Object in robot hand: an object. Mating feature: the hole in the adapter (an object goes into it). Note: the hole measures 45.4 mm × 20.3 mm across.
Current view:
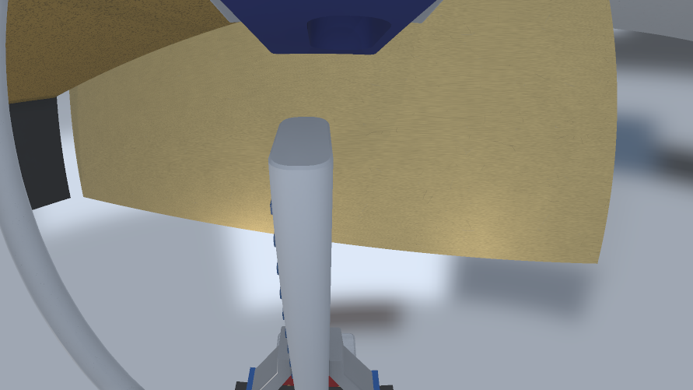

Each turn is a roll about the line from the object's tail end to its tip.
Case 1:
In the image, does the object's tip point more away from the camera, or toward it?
toward

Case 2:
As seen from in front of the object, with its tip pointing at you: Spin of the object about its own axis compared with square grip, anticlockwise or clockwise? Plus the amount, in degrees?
anticlockwise, 2 degrees

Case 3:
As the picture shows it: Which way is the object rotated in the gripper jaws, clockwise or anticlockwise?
anticlockwise

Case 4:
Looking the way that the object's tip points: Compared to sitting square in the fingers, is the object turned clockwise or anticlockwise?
clockwise

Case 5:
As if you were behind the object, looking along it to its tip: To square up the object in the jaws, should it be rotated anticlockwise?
yes
